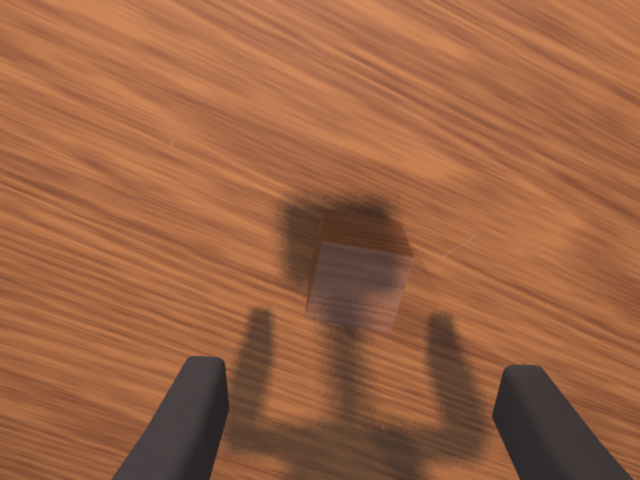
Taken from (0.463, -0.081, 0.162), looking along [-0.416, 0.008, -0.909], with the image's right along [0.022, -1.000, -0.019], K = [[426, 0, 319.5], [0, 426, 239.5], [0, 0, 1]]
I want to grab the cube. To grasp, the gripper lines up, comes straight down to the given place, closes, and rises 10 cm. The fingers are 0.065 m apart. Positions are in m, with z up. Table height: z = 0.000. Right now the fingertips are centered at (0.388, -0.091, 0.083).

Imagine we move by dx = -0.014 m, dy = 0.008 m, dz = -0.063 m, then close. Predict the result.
It's held firmly, and lifts cleanly.

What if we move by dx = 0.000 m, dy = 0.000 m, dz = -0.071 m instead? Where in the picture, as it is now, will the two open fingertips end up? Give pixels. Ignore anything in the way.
(266, 255) and (432, 259)

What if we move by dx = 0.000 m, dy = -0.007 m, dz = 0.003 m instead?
(254, 396) and (531, 404)

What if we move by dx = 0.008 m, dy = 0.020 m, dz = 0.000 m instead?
(139, 358) and (417, 365)
